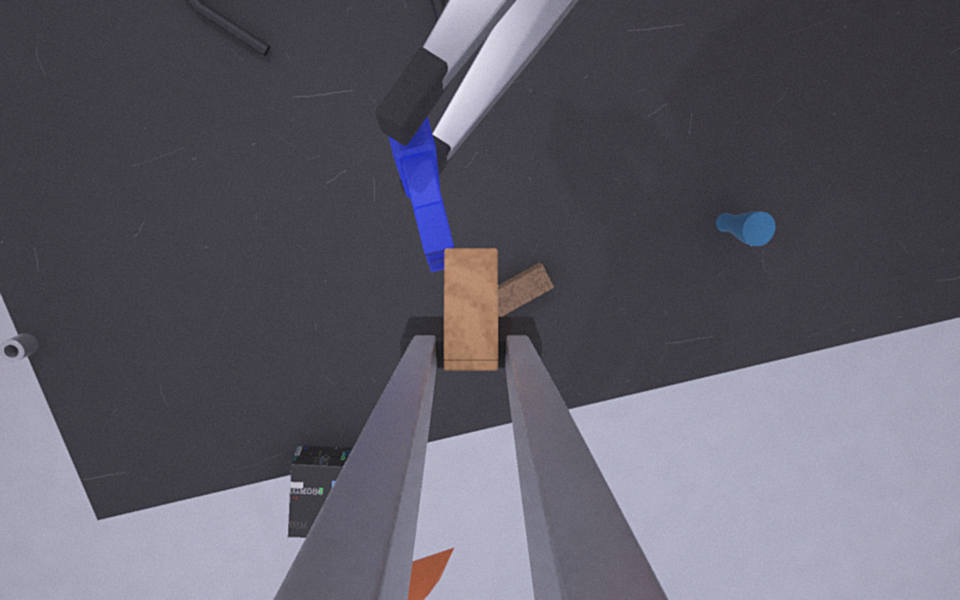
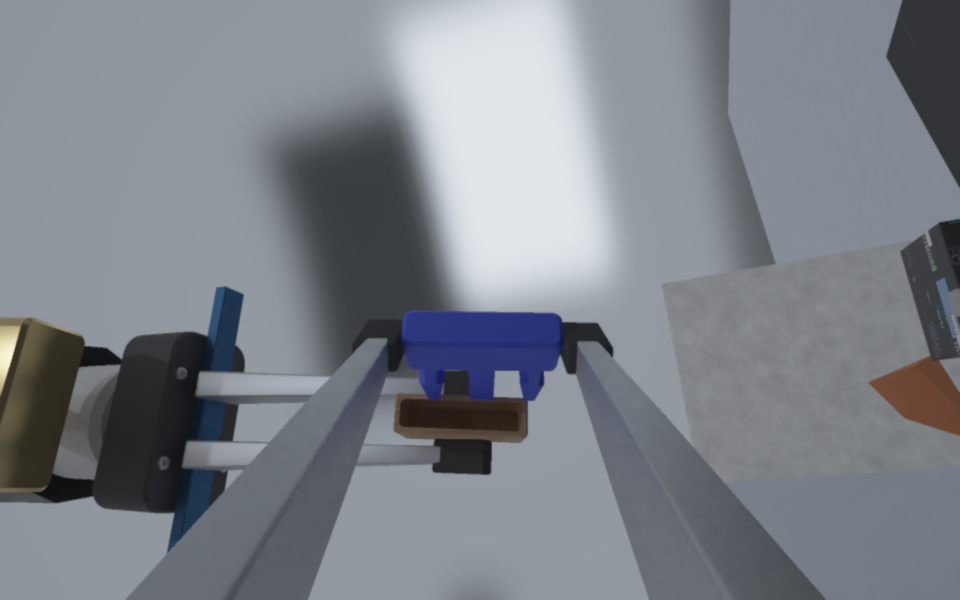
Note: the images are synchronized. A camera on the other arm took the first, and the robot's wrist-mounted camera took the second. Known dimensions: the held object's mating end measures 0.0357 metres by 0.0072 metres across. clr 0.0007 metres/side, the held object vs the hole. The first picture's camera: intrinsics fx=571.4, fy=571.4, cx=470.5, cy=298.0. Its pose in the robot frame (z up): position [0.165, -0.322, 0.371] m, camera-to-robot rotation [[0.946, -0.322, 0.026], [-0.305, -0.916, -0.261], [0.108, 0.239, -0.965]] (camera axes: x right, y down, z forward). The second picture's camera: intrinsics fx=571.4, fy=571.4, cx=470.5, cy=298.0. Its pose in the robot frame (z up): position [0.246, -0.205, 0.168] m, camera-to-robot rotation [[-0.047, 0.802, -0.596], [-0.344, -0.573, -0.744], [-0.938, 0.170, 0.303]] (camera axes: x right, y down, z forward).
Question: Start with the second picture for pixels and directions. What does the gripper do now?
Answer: Tilt the held object's tail end 14° toward the bottom of the picture, pivoting on its leading end. Shift the held object 0.63 cm left and 0.75 cm toward the bottom of the picture. Then push it straight in.

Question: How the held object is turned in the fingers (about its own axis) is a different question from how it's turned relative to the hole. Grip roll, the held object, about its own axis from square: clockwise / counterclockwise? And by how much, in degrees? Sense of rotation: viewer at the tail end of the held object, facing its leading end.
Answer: 0°

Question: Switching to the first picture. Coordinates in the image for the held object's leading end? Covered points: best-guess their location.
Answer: (441, 261)

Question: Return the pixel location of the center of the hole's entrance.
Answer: (470, 261)

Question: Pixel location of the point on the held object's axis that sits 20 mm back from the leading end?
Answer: (423, 189)

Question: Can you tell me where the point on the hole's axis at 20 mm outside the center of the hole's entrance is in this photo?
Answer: (470, 184)

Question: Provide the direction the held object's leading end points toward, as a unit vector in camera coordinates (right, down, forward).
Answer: [0.25, 0.97, -0.08]

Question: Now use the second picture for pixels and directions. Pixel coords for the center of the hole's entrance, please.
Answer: (460, 414)

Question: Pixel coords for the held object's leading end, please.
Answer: (481, 389)

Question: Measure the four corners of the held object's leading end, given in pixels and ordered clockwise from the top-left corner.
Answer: (429, 377), (534, 379), (535, 401), (427, 399)

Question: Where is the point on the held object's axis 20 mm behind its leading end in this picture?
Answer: (482, 360)

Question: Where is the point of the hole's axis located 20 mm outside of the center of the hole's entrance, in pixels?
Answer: (458, 406)

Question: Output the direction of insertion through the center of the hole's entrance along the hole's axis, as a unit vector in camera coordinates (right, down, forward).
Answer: [0.02, 0.31, 0.95]

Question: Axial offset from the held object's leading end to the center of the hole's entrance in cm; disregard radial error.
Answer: 0.11 cm

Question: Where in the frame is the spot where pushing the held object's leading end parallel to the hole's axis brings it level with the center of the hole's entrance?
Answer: (481, 389)

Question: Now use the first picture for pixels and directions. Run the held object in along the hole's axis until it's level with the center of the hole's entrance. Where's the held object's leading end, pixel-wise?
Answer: (441, 265)

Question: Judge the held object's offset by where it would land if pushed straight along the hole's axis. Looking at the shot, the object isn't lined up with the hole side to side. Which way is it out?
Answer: Left

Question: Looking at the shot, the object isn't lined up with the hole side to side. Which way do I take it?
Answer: Right
